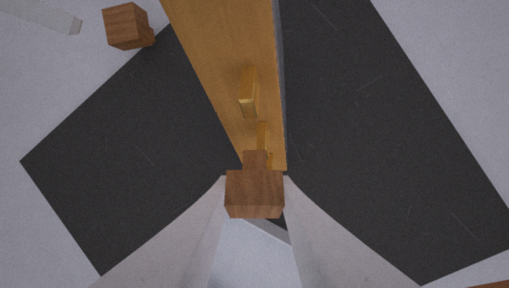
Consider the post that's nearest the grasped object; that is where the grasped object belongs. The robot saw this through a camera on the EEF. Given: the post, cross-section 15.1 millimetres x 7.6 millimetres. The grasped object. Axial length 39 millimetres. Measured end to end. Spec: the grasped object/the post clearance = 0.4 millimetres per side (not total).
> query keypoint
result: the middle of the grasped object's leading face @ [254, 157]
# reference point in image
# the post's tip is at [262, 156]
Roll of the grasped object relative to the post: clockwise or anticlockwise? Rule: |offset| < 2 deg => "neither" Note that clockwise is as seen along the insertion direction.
clockwise
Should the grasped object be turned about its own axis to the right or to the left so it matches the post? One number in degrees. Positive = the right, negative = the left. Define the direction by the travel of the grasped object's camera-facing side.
-9.5
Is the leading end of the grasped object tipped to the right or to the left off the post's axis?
left
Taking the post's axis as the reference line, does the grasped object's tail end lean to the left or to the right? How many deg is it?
3.1 deg right
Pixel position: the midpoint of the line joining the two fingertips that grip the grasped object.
[254, 185]
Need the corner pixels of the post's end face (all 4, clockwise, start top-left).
[256, 151], [264, 151], [267, 160], [259, 160]
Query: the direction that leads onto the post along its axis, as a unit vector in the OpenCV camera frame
[0.05, -0.87, 0.49]
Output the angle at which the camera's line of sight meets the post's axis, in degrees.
63.5
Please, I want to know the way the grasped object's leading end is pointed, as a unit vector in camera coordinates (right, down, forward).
[0.00, -0.86, 0.50]
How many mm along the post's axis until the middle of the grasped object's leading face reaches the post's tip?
0.6 mm
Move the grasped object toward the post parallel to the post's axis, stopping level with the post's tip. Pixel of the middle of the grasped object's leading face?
[254, 156]
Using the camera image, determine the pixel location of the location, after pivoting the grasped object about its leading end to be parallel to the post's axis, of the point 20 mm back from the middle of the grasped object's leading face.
[252, 184]
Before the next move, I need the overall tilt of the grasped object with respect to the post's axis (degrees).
3.1
